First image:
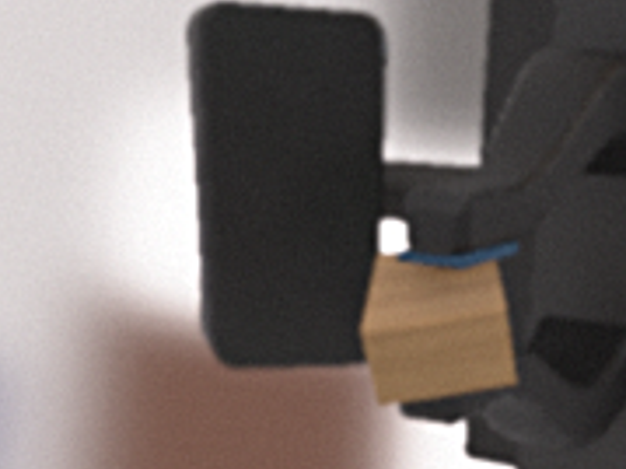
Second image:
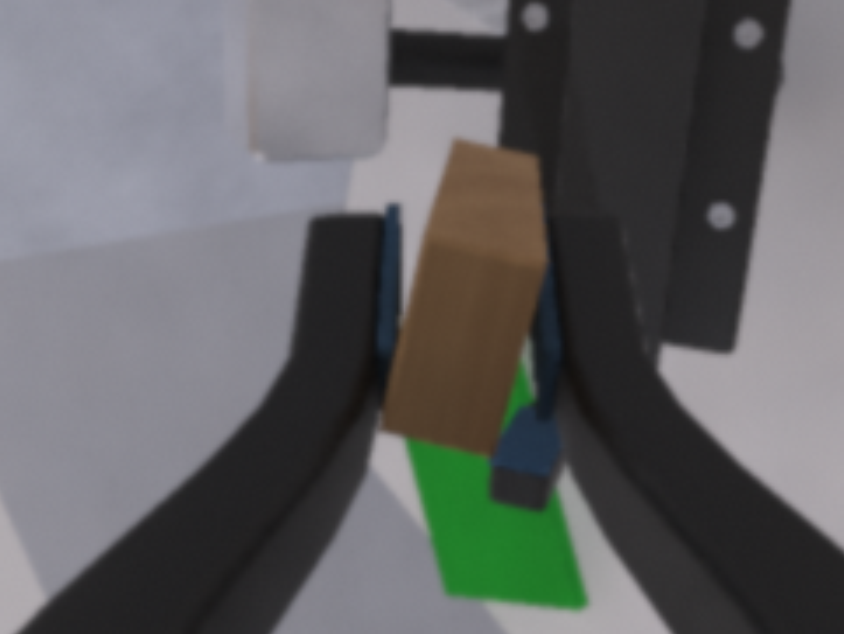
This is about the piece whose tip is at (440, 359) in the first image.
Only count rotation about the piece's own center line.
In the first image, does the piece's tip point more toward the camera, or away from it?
toward

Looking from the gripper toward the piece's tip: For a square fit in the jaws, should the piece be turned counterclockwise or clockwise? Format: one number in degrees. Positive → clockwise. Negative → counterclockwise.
-13
